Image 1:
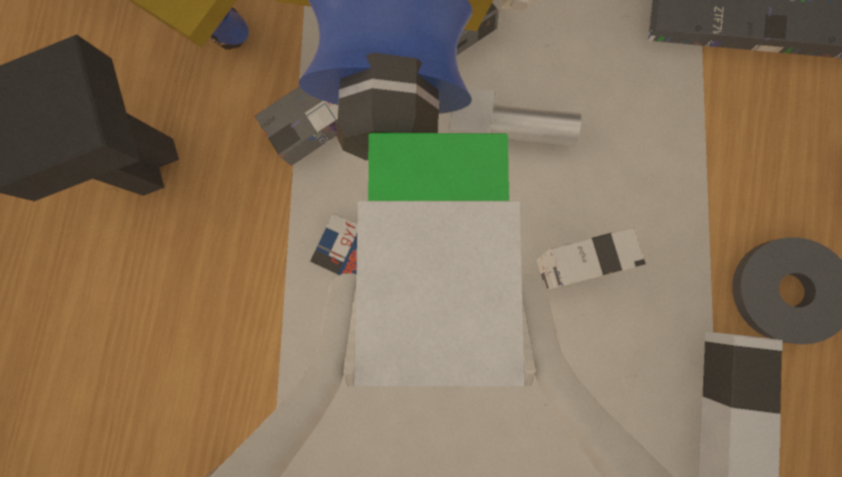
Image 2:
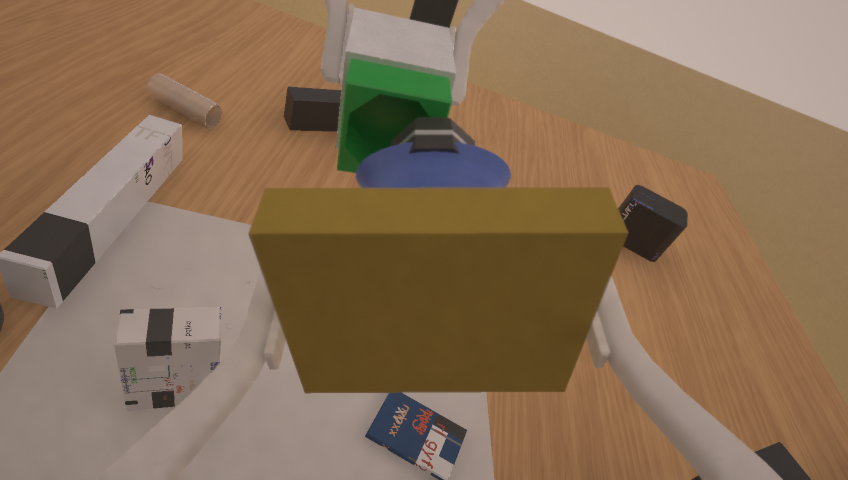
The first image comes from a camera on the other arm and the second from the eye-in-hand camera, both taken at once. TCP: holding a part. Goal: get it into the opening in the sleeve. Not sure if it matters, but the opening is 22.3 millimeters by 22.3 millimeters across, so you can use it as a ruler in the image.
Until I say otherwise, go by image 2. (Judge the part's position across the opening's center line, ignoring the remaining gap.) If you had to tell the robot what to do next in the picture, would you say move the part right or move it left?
I'd say move it left.
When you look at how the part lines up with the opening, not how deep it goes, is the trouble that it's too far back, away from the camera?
Yes
